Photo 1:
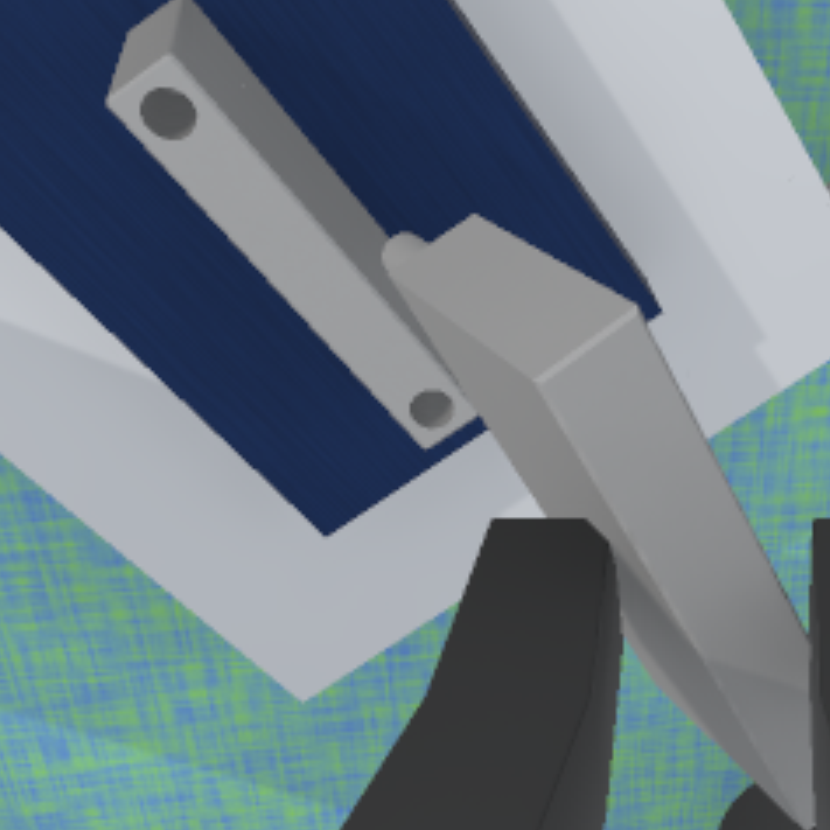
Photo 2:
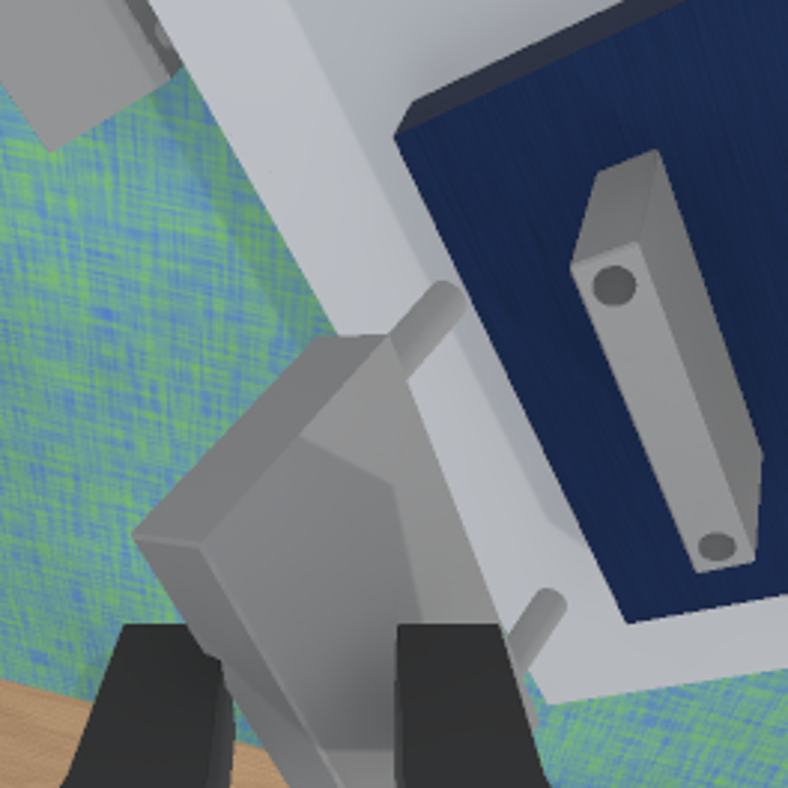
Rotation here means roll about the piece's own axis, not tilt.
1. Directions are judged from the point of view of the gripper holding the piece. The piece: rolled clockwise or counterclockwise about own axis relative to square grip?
counterclockwise
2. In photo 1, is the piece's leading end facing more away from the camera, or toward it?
away
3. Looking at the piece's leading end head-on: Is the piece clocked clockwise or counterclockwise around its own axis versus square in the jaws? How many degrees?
clockwise, 25 degrees
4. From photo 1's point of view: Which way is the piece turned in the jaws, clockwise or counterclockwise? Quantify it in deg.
counterclockwise, 25 degrees
